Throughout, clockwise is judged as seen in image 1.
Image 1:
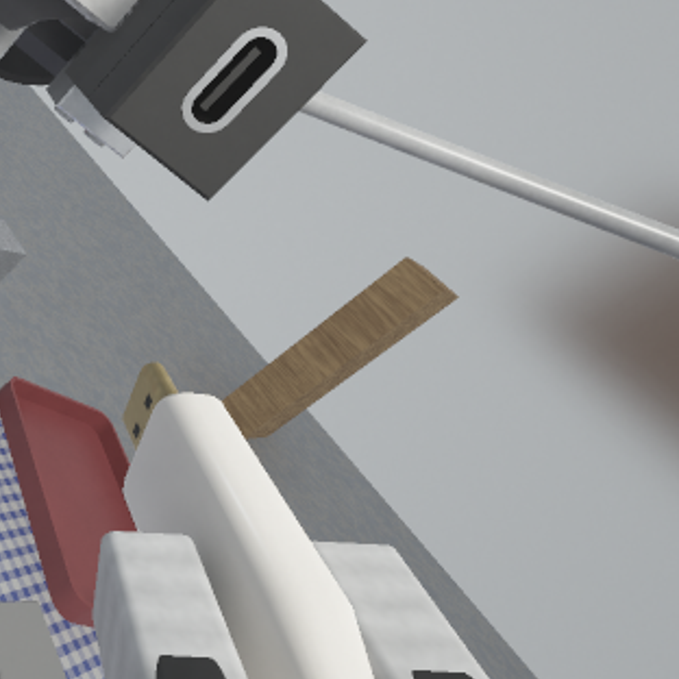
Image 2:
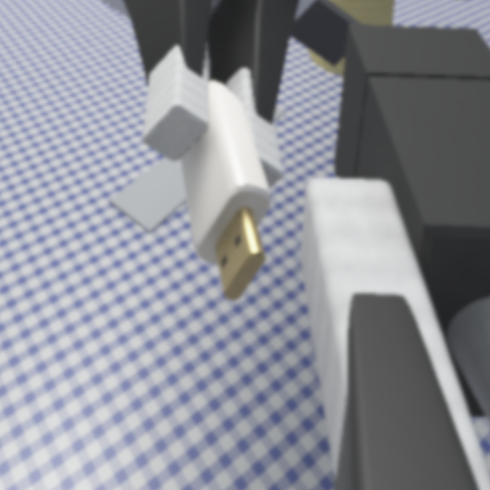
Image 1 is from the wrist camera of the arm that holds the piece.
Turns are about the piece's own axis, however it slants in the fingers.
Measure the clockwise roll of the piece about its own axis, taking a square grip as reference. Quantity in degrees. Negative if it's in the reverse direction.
10.0
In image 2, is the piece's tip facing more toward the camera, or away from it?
Toward
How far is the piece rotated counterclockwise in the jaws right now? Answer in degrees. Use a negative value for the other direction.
-10.0
